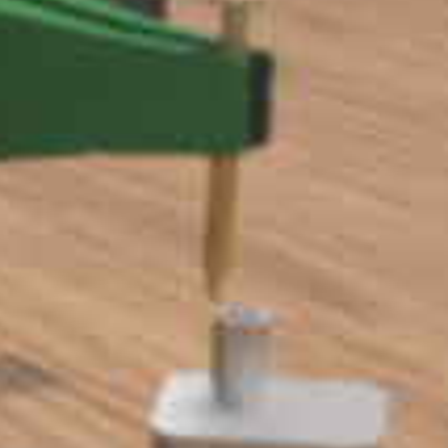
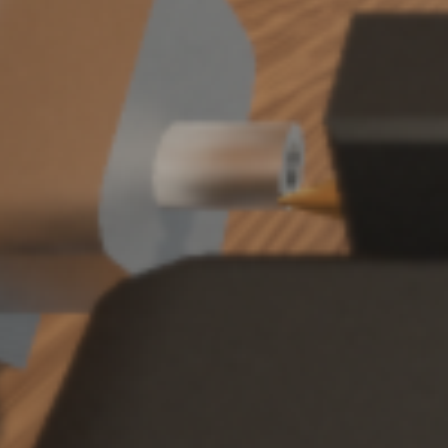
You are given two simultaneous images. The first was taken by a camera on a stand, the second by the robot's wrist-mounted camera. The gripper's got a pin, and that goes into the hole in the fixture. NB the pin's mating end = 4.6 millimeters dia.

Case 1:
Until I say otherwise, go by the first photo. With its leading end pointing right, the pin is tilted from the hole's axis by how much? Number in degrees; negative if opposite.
-2
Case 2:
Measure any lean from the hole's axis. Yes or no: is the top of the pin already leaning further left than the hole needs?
no
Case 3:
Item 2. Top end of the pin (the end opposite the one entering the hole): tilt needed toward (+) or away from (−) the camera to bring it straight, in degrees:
4°
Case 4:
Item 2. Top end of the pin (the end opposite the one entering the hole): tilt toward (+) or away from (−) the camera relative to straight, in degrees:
-4°
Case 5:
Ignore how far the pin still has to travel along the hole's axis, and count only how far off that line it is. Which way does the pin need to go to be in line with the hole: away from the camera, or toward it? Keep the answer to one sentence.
It needs to go toward the camera.
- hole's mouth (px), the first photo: (242, 315)
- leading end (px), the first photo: (212, 306)
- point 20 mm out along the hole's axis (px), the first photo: (248, 191)
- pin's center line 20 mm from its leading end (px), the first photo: (222, 182)
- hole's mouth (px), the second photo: (292, 166)
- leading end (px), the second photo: (277, 200)
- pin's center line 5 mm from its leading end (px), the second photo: (323, 198)
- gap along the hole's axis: 0.2 mm
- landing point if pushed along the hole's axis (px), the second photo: (276, 200)
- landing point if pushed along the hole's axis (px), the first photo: (212, 307)
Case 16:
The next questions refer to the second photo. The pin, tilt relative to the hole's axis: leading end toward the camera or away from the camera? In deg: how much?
3 degrees away
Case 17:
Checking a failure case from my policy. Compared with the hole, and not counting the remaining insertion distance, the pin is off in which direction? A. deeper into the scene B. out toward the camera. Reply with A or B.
B
